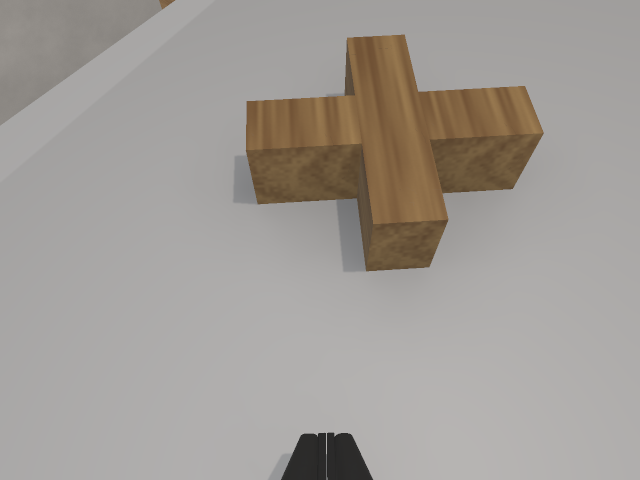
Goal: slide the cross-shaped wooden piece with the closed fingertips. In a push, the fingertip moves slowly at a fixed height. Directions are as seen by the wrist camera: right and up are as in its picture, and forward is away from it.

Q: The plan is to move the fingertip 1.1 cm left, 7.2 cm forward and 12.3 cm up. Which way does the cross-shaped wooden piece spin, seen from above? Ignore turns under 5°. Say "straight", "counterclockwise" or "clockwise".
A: clockwise

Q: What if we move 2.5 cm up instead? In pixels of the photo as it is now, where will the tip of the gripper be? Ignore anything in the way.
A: (326, 350)
